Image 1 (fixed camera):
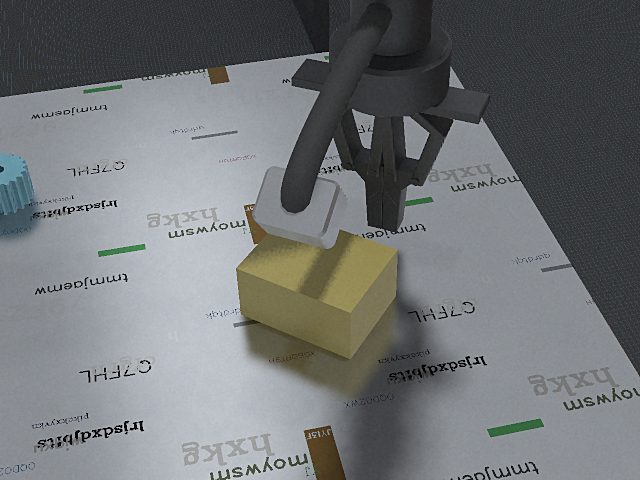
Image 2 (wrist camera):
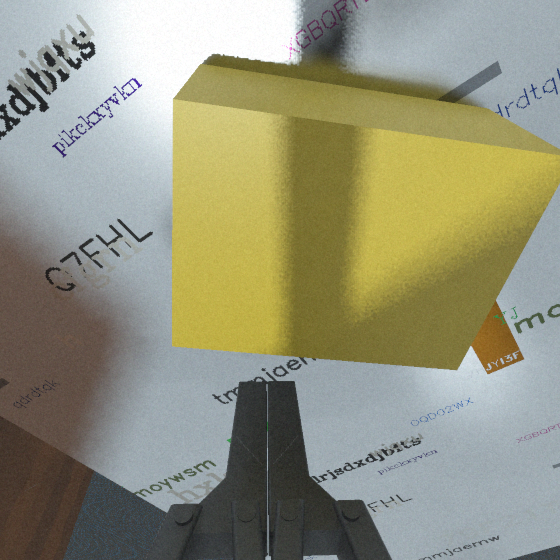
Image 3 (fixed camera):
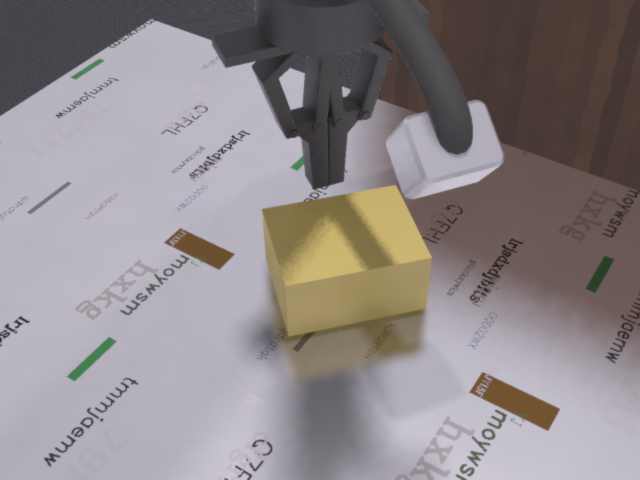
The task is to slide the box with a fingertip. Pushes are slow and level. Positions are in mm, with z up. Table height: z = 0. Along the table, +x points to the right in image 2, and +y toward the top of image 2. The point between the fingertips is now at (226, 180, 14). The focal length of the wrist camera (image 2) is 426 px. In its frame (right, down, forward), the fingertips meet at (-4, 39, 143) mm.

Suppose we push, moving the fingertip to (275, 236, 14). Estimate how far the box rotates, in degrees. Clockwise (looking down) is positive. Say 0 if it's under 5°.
-36
